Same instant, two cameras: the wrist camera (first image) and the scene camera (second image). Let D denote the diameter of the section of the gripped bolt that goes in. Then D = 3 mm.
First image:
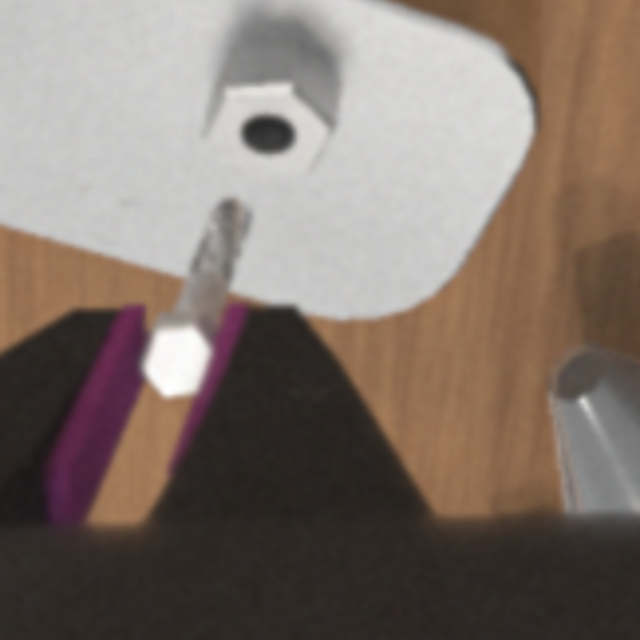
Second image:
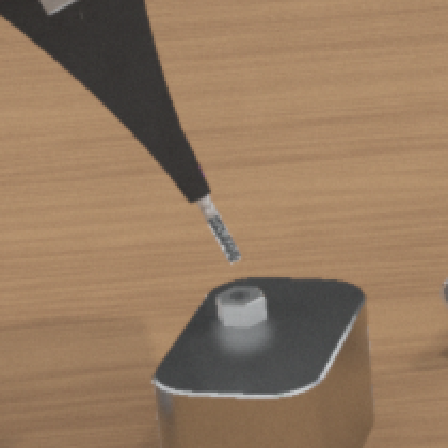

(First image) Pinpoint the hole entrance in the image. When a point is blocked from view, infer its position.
x=268, y=134
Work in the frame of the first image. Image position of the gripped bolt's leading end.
x=232, y=216
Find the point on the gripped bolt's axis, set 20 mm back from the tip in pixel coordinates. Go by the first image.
x=181, y=355
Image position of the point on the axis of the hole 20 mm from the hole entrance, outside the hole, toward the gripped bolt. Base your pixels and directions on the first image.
x=231, y=343
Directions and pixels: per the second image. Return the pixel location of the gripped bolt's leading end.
x=235, y=259
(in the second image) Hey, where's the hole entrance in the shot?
x=240, y=295
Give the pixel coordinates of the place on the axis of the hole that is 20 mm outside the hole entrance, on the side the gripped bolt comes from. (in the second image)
x=231, y=205
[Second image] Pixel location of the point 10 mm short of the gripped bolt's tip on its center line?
x=213, y=219
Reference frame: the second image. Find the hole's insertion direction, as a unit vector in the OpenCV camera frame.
[0.03, 0.90, 0.43]
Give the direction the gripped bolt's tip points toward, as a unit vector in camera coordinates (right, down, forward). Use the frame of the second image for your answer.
[0.38, 0.80, 0.47]
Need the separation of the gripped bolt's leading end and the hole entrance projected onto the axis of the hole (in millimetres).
8.8 mm
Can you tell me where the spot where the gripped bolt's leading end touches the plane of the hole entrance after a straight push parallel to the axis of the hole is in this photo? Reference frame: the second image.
x=239, y=298
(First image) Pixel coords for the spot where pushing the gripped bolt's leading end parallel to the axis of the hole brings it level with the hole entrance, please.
x=248, y=130
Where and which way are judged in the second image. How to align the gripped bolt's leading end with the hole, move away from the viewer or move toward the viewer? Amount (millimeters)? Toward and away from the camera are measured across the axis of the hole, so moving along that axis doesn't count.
Away, 1.5 mm
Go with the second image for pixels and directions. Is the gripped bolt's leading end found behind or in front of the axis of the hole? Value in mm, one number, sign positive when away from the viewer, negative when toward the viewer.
-1.5
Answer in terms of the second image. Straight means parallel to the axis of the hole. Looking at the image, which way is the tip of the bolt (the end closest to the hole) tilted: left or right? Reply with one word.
right
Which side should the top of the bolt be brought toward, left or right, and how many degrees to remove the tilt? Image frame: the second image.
Right, 21°
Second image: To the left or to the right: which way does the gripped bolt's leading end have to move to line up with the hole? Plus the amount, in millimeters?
Right, 0.3 mm
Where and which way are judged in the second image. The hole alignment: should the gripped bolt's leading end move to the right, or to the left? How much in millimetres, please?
Right, 0.3 mm
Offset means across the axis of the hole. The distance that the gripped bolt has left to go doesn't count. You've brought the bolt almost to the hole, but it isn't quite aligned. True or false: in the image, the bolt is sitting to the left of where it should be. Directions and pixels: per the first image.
True
